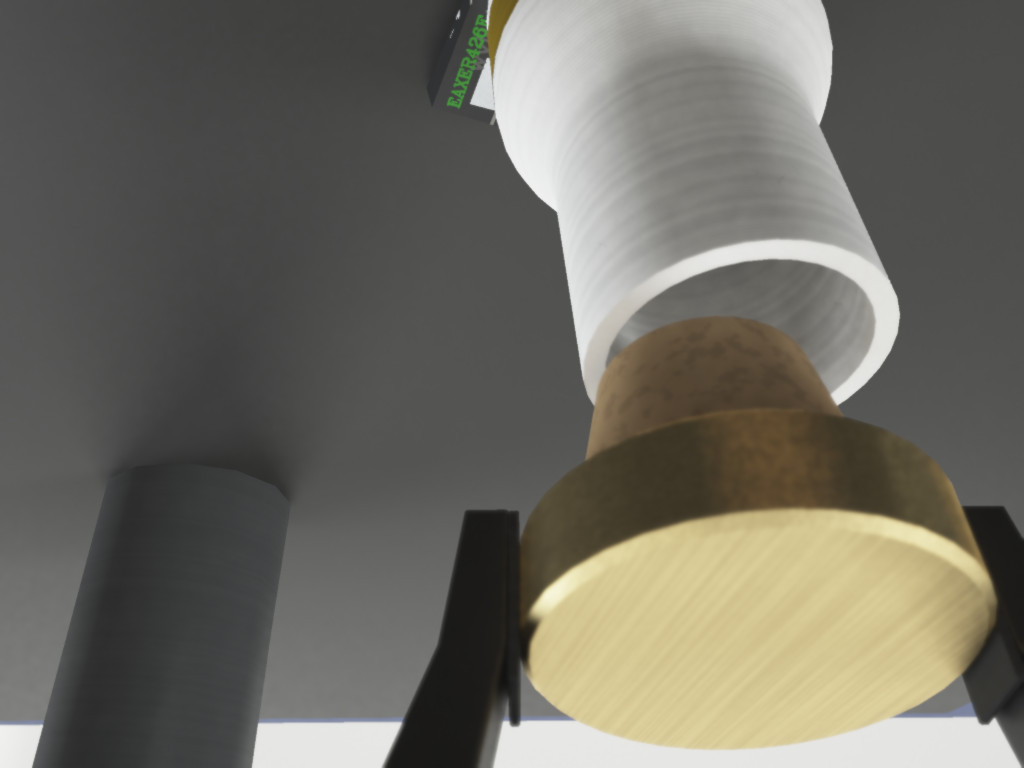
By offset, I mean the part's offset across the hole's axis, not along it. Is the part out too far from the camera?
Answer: Yes
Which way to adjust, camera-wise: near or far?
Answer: Near.
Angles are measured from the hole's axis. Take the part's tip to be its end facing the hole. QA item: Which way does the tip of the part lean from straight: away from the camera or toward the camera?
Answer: The tip leans 6° away from the camera.
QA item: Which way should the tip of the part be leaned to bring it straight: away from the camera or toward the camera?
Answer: The tip should be leaned 6° toward the camera.
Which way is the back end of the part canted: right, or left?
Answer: It's canted left.
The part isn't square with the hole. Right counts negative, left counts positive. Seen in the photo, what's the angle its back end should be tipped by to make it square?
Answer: -2°
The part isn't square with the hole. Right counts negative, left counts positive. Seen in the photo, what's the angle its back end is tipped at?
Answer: 2°
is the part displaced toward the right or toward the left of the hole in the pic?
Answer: toward the left
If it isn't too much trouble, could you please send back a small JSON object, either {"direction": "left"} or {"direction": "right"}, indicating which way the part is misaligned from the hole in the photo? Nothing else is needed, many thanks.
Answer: {"direction": "left"}
